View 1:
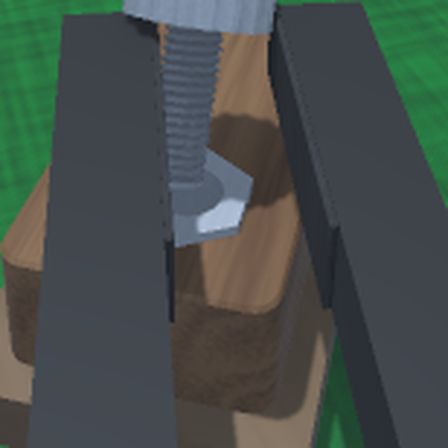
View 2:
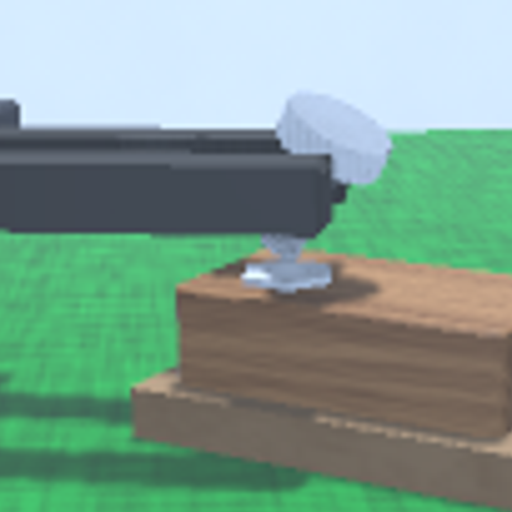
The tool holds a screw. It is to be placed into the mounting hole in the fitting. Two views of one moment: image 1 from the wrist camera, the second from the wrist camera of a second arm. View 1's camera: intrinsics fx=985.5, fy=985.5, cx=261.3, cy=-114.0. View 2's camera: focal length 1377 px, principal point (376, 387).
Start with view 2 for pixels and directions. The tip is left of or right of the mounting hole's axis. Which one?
left
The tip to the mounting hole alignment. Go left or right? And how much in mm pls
1 mm right
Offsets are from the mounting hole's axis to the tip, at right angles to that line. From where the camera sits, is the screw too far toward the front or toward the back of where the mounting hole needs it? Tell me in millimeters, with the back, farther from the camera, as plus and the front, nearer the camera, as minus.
+3 mm
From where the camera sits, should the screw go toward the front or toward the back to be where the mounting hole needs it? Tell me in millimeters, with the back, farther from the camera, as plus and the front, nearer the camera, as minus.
-3 mm
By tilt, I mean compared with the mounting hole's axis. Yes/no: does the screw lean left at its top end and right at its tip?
no
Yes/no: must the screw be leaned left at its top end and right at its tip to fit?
yes
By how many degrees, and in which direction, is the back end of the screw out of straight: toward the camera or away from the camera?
16°, toward the camera
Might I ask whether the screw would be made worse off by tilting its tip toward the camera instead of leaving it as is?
No
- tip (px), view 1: (172, 179)
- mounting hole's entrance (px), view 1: (189, 191)
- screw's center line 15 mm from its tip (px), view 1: (190, 61)
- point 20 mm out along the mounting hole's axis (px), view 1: (189, 64)
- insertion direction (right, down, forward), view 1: [-0.03, 0.90, 0.43]
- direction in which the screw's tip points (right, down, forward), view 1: [-0.15, 0.99, -0.05]
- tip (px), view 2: (279, 246)
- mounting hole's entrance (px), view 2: (287, 270)
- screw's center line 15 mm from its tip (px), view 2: (314, 177)
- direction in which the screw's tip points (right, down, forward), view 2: [-0.43, 0.75, 0.50]
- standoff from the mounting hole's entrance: 4 mm
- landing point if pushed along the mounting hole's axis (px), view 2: (280, 266)
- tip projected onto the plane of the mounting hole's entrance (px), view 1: (172, 201)
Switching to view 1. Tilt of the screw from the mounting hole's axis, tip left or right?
left
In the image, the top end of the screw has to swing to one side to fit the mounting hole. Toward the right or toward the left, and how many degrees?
Toward the left, 9°
